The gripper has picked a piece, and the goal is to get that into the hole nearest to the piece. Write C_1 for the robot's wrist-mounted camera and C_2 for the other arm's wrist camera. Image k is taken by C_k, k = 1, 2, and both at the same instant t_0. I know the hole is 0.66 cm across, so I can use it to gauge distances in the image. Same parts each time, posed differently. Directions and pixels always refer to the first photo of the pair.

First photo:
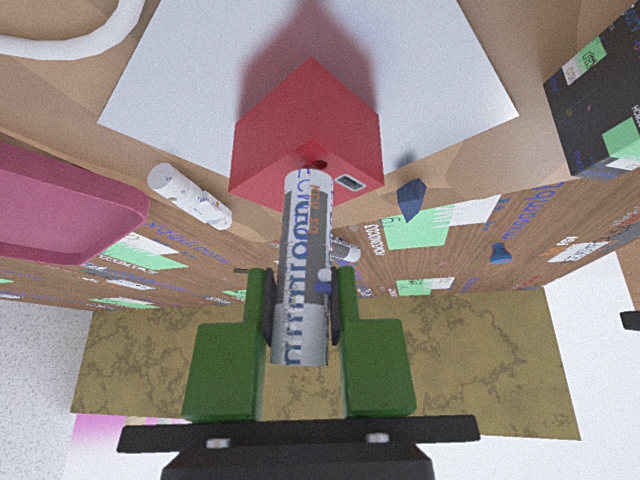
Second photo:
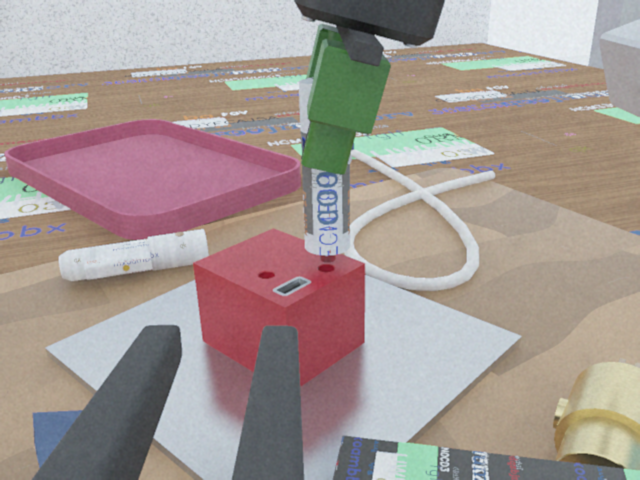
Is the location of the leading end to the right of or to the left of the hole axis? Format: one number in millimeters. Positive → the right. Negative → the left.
-4
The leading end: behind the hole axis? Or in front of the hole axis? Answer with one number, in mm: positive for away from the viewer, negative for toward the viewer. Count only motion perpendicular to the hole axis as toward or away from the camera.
-1
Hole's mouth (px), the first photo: (319, 165)
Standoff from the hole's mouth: 2 mm

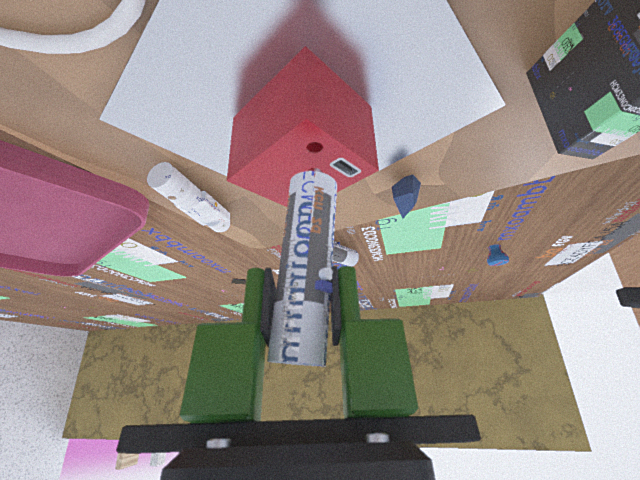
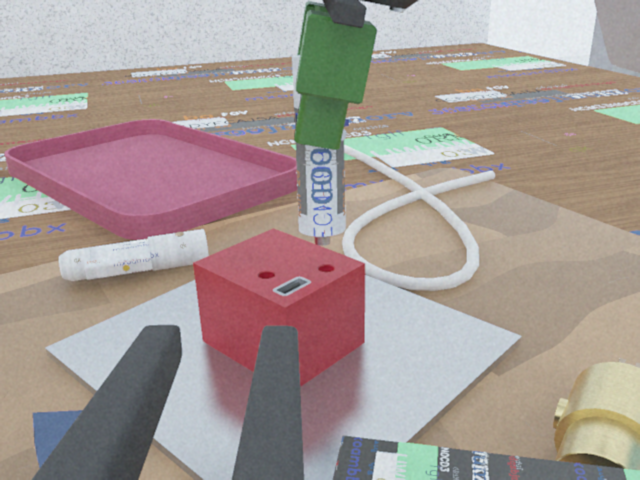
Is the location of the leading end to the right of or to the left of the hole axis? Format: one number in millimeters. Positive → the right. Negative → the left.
0
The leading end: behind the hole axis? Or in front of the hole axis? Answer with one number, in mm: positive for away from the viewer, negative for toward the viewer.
+1
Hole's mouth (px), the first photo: (314, 148)
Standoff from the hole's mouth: 11 mm
